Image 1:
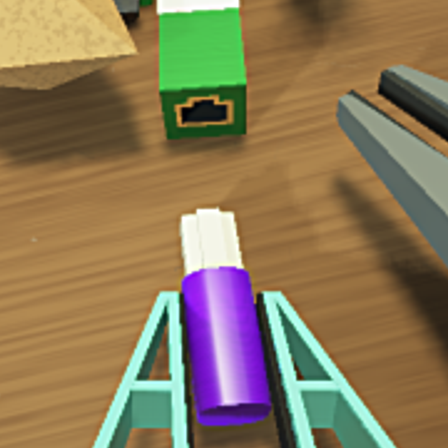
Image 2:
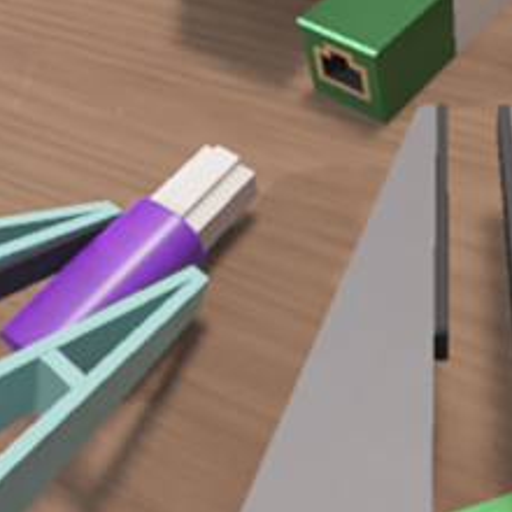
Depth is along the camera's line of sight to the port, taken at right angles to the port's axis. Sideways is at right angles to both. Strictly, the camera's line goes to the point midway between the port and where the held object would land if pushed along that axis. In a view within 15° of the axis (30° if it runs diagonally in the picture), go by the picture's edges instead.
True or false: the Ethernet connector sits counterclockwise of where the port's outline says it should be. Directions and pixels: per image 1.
False.

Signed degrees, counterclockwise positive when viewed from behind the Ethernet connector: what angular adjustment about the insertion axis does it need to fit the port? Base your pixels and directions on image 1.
+6.3

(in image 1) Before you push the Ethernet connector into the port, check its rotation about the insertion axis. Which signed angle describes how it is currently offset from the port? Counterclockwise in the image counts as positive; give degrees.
-6.3°

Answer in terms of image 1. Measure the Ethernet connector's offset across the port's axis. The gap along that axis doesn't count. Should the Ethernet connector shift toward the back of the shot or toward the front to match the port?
Toward the front

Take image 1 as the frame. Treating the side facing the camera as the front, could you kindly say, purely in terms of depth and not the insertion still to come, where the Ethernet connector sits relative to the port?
Behind it

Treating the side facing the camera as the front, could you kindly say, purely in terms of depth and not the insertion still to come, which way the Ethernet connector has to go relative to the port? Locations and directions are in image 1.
Toward the front

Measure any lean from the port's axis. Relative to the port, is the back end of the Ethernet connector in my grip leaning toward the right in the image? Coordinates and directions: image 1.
Yes

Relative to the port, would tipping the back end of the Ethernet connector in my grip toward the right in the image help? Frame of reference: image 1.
No

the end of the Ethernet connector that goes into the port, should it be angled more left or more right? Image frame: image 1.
right
